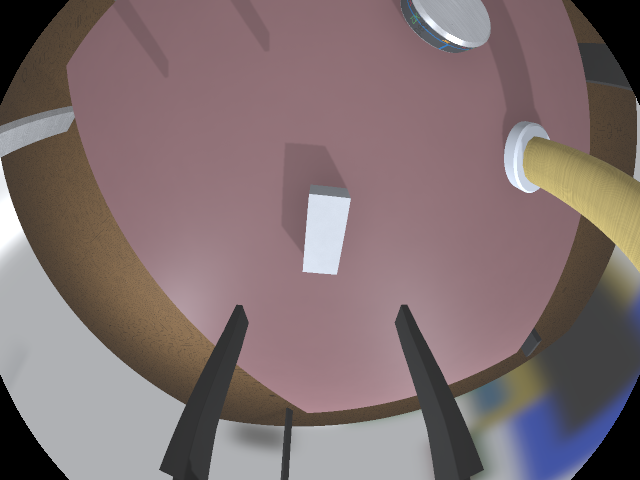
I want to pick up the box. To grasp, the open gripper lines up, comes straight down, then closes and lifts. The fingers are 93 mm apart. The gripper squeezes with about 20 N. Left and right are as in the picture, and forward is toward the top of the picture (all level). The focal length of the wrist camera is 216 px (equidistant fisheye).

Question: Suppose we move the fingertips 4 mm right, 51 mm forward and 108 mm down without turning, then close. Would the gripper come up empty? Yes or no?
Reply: Yes
